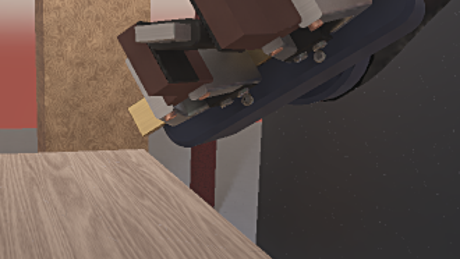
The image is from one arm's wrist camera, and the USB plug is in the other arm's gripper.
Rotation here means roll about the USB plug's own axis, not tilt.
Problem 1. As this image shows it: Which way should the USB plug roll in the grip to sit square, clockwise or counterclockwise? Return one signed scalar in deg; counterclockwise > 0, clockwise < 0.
28

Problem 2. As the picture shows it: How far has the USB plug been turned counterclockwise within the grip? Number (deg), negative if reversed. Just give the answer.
-28

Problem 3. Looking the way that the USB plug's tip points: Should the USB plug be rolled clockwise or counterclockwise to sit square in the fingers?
clockwise
